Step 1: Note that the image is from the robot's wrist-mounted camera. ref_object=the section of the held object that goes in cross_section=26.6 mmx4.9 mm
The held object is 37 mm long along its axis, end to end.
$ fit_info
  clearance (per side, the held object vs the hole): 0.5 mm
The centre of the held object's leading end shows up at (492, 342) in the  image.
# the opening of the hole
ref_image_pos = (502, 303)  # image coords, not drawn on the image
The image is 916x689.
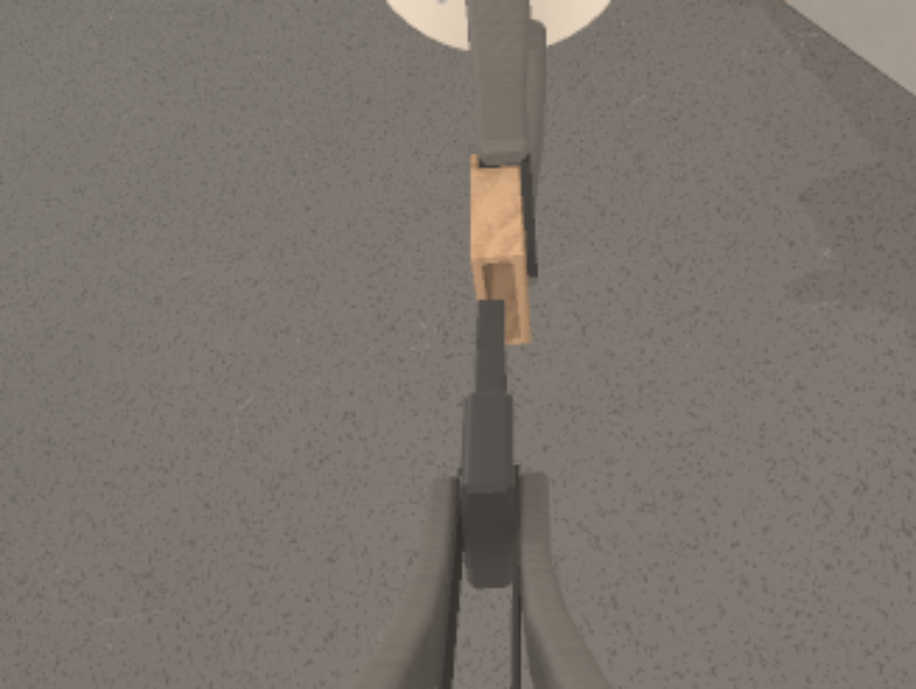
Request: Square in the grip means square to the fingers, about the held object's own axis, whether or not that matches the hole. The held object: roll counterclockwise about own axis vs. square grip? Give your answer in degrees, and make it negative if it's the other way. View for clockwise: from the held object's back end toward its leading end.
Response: -2
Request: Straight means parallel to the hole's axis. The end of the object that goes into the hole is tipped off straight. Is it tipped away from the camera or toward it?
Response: away
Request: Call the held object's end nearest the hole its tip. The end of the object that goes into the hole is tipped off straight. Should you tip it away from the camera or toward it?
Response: toward
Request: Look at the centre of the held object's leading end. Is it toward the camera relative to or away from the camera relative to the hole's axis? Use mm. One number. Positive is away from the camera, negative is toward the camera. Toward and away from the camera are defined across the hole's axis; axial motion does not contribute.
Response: -0.9
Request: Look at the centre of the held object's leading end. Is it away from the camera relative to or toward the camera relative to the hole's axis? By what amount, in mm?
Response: toward, 0.9 mm
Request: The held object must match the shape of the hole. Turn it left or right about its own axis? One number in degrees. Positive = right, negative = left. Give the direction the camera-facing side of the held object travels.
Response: -3
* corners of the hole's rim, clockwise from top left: (481, 263), (513, 261), (521, 338), (492, 341)
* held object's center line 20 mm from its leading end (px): (490, 441)
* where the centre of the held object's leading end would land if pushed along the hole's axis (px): (491, 301)
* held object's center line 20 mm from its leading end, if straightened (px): (494, 449)
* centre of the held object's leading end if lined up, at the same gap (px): (503, 344)
